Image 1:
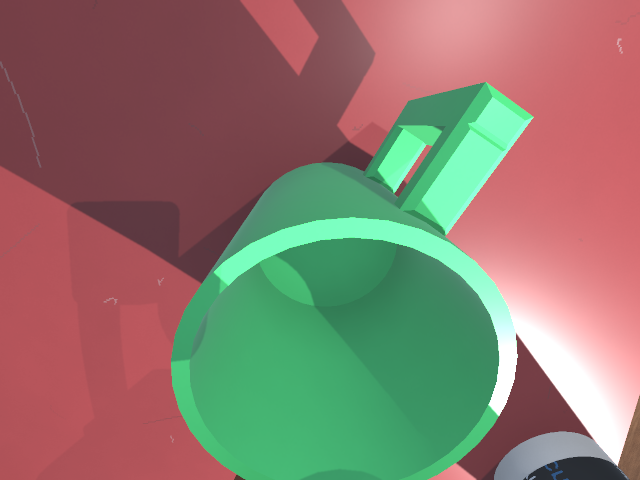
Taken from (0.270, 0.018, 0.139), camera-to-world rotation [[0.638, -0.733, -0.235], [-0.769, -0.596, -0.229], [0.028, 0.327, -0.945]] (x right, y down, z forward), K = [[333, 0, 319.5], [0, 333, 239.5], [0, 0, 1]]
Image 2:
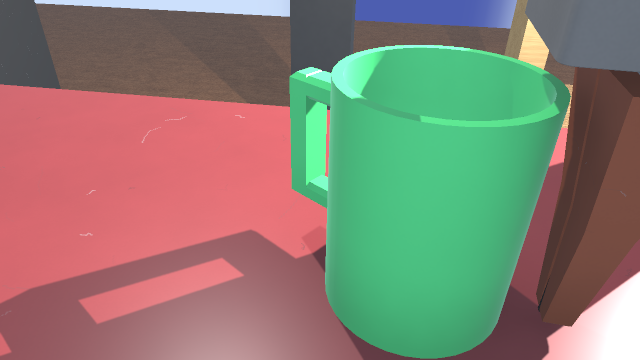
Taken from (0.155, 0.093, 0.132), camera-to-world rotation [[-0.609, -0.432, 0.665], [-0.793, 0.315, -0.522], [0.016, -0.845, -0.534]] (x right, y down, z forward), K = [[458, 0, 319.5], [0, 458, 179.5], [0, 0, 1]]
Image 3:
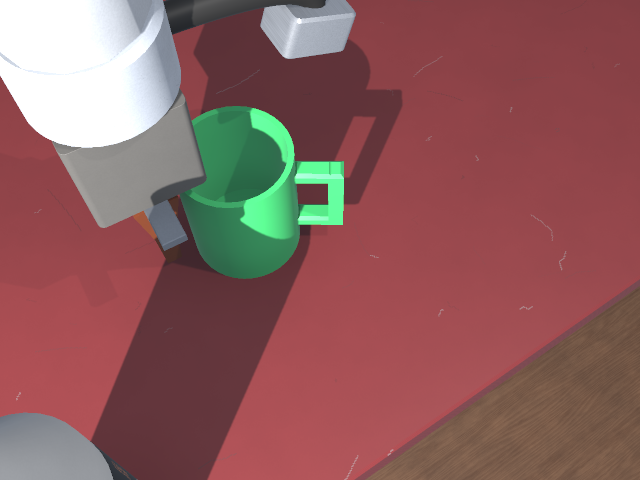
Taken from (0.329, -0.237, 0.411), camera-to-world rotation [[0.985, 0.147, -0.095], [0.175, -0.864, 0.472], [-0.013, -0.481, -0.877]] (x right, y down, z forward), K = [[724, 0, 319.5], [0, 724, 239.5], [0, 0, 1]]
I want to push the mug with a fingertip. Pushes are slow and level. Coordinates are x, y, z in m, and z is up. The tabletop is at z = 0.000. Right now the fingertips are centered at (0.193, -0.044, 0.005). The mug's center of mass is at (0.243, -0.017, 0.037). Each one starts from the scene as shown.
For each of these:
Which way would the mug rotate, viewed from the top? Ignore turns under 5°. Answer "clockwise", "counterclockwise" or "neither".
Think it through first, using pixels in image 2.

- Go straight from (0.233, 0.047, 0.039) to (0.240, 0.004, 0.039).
Center of mass: (408, 201)
Path: (274, 289) to (372, 220)
Looking along the push, its line passes 0.001 m left of the center of mass.
That leaves almost no lever to turn it.
Answer: neither

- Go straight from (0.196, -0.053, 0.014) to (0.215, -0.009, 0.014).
Center of mass: (408, 201)
Path: (565, 277) to (445, 303)
Looking along the push, its line passes 0.029 m left of the center of mass.
Pushing on the left turns it clockwise.
Answer: clockwise

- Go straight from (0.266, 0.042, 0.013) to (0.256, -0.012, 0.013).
Center of mass: (408, 201)
Path: (237, 283) to (370, 240)
Looking along the push, its line passes 0.012 m left of the center of mass.
Pushing on the left turns it clockwise.
Answer: clockwise
